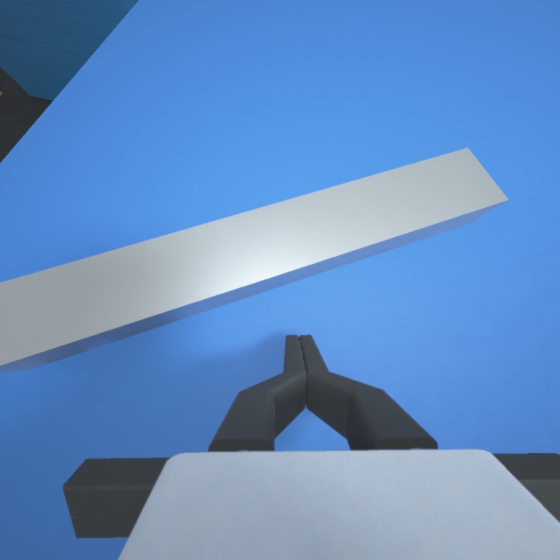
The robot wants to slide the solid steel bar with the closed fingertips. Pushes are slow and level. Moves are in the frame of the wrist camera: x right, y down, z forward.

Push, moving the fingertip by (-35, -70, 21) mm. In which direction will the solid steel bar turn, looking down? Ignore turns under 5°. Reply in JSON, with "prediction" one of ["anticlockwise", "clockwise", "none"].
{"prediction": "clockwise"}
